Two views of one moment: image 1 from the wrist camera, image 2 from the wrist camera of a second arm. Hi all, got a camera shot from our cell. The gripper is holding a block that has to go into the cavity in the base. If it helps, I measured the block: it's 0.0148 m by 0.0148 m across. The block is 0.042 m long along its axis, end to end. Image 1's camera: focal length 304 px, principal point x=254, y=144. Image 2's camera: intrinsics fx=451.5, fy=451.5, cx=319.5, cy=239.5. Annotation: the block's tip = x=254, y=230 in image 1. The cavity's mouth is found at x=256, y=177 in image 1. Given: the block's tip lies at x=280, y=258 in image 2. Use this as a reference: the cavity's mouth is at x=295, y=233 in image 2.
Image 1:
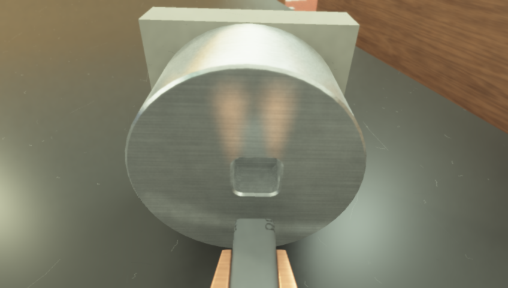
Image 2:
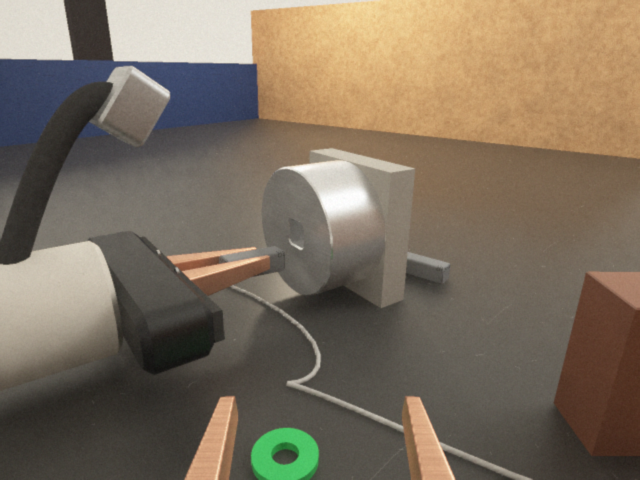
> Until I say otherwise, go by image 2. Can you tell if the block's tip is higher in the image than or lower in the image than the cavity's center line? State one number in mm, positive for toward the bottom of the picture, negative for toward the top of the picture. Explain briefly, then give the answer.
Leading end at x=280, y=258, cavity at x=295, y=233
Gap along the axis ≈ 12.8 mm
Pushed straight in, it lands at x=295, y=254
Its miss has a component of 20.0 px toward the bottom of the picture
Scale that way ≈ 1.41 px/mm
Offset = 20.0 / 1.41 = 14.2 mm
=> 14.2
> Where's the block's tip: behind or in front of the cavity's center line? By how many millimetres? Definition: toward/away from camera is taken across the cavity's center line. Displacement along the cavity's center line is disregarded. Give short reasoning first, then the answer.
Image 2: leading end at x=280, y=258, cavity at x=295, y=233
Image 1: leading end at x=254, y=230, cavity at x=256, y=177
Let g be the gap along the axis, d the offset away from image 2's camera, and s the offset downward in image 2
s ≈ 14.2 mm
In image 2 it looks 14.4 mm out along the axis: 0.86 g + 0.51 d - 0.01 s = 14.4
In image 1 it looks -0.9 mm across the axis (right is positive): -0.92 d + 0.39 s = -0.9
Solving: g = 12.8 mm, d = 7.0 mm
=> 7.0 mm behind
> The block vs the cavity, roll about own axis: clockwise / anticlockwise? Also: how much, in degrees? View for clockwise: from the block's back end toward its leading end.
1° anticlockwise
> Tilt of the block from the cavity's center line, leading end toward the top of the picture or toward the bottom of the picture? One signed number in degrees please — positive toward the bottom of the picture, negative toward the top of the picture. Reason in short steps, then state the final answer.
Leading end at x=280, y=258
10 mm back along its center line: x=267, y=260
If it were straight, that would be at x=267, y=261
The difference has a component of 0.9 px toward the top of the picture
At about 1.46 px/mm, that's 0.9 / 1.46 = 0.6 mm
Its back end leans asin(0.6 / 10) = 3° that way, so its leading end points toward the bottom of the picture
=> 3
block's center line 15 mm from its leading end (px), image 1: x=254, y=264
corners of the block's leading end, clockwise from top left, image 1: x=237, y=218, x=272, y=218, x=271, y=242, x=238, y=242
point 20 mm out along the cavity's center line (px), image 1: x=256, y=218
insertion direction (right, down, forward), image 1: [0.00, -0.59, 0.81]
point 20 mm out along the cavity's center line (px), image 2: x=270, y=239
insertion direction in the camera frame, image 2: [0.81, -0.20, 0.55]
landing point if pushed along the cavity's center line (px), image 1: x=254, y=205
